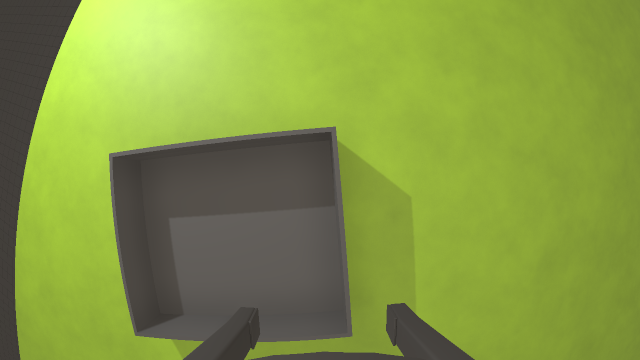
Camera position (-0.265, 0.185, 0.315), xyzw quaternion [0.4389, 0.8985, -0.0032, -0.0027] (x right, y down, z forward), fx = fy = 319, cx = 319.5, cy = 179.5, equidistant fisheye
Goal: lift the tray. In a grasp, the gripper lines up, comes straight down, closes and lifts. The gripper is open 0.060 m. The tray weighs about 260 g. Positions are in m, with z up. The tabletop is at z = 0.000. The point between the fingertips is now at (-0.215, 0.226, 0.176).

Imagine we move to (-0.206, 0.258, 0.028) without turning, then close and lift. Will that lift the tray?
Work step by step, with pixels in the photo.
Open fingertips: (309, 281) and (373, 278)
Their height above the table: 0.028 m
Way in: clear.
The fingers overlap it by 0.029 m from their tips.
Width at the pads: 0.004 m
Once gripped, the pads press on it head-on.
Weight: about 260 g
Center of mass: (230, 238), 0.115 m horizontally from the middle of where it's gripped
The pads can hold that.
Answer: Yes.
